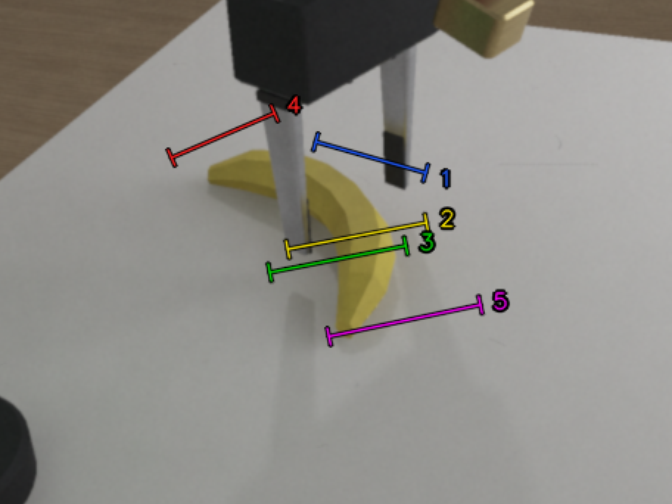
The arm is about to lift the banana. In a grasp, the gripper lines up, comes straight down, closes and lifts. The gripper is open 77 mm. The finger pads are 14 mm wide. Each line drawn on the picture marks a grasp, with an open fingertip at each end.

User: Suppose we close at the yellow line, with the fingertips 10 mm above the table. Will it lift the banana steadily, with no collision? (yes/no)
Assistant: yes
